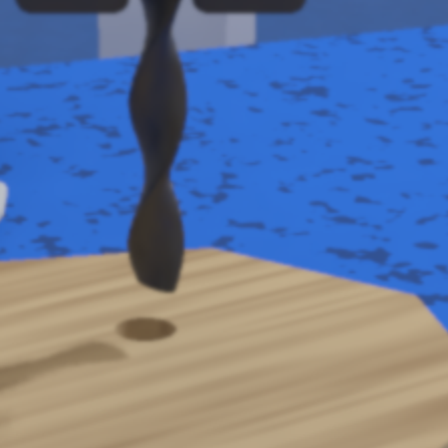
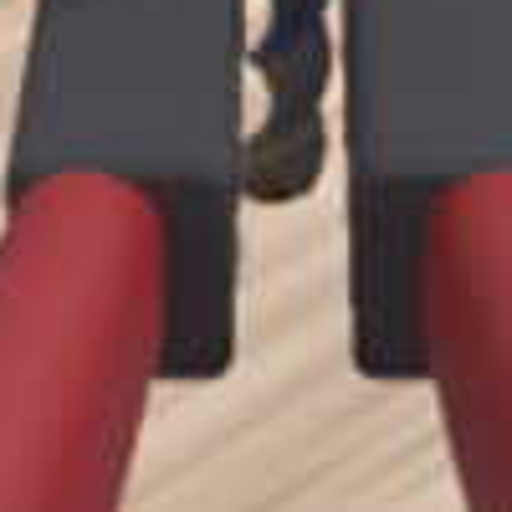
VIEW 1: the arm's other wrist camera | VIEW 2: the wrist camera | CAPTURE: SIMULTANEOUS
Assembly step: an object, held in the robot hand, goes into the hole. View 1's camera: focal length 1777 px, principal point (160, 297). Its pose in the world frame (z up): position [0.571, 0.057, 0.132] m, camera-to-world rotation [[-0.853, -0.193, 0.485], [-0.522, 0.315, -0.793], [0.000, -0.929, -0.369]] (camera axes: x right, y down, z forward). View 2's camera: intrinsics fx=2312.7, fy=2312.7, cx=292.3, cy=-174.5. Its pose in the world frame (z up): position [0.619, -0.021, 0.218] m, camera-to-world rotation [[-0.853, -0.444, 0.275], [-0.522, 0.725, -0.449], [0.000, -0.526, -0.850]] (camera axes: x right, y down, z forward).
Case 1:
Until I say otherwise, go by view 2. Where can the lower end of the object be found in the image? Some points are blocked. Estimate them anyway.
(285, 164)

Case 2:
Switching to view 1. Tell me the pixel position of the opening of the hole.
(145, 329)

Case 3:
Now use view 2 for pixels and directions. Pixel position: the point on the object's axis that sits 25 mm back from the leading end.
(290, 5)

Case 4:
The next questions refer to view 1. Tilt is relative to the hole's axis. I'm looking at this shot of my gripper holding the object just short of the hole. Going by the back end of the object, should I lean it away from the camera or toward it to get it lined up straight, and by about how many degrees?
Away from the camera, 2°

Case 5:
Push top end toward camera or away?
away

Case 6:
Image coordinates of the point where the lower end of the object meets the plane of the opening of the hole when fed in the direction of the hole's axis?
(155, 338)

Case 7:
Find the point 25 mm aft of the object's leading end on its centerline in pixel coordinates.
(159, 22)

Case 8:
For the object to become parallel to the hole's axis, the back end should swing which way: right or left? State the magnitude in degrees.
left, 1 degree

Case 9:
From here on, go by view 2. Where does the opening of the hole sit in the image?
(272, 166)

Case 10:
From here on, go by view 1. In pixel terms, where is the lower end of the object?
(155, 283)

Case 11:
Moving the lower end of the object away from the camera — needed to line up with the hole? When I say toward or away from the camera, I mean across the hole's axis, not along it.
yes

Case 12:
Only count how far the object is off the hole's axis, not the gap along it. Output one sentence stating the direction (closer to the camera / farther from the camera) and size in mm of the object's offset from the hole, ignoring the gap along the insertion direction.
The object is 2.3 mm closer to the camera.

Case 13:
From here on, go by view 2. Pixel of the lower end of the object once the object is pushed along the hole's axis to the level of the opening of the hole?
(285, 197)

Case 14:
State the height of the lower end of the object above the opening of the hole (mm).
5.6 mm

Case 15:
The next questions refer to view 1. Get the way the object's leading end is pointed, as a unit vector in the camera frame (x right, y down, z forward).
[-0.01, 0.92, 0.40]

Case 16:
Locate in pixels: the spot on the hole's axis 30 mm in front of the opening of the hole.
(144, 21)
